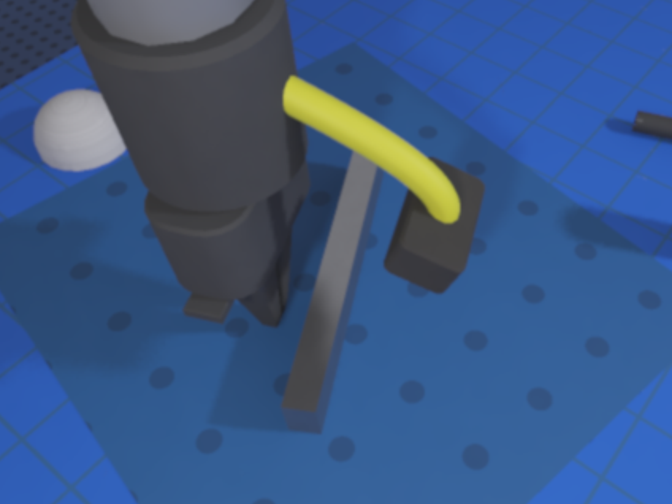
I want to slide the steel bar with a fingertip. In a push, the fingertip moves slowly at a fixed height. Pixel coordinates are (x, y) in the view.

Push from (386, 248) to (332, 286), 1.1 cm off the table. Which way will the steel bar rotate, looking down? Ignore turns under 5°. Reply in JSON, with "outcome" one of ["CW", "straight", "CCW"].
{"outcome": "straight"}
